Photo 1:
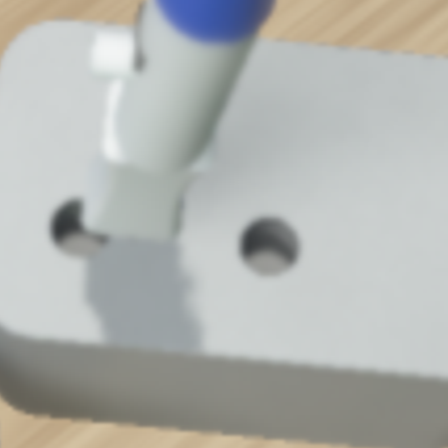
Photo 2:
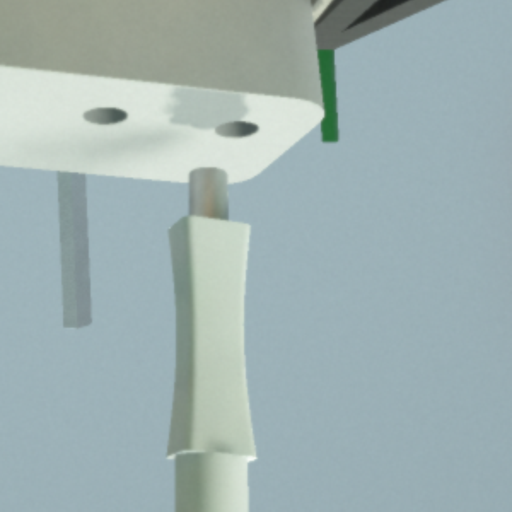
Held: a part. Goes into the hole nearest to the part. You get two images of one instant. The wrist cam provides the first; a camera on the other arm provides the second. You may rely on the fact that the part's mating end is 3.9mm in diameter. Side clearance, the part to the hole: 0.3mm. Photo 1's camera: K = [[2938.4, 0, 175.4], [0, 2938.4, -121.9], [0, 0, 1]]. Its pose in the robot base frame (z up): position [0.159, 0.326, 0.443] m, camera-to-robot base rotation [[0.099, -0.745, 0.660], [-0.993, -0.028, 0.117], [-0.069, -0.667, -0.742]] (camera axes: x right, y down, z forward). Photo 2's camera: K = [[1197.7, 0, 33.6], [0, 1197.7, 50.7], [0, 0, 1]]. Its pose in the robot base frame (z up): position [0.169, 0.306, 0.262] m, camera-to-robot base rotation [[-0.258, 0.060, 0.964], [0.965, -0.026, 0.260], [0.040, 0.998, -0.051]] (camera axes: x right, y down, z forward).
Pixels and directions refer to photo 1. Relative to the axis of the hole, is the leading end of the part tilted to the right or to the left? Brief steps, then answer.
Leading end at x=127, y=215
50 mm back along its center line: x=199, y=26
If it were straight, that would be at x=147, y=23
The difference has a component of 51.4 px to the right
At about 17.7 px/mm, that's 51.4 / 17.7 = 2.9 mm
Its rear end leans asin(2.9 / 50) = 3° that way, so its leading end points to the left
Final answer: Left

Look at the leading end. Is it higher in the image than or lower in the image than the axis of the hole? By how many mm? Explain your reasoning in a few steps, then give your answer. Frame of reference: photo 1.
Leading end at x=127, y=215, hole at x=80, y=227
Gap along the axis ≈ 5.0 mm
Pushed straight in, it lands at x=126, y=230
Its miss has a component of 2.5 px toward the bottom of the picture
Scale that way ≈ 13.28 px/mm
Offset = 2.5 / 13.28 = 0.2 mm
Final answer: 0.2 mm lower
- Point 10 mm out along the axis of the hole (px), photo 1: x=81, y=197
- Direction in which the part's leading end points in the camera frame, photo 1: [-0.10, 0.32, 0.94]
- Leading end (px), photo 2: x=208, y=173
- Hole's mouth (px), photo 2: x=236, y=130
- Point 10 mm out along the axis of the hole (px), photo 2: x=244, y=223
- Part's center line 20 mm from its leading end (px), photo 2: x=210, y=376
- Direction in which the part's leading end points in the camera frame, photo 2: [0.06, -0.89, 0.46]
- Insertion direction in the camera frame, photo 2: [0.00, -0.89, 0.45]
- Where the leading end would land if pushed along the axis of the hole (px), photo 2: x=204, y=127
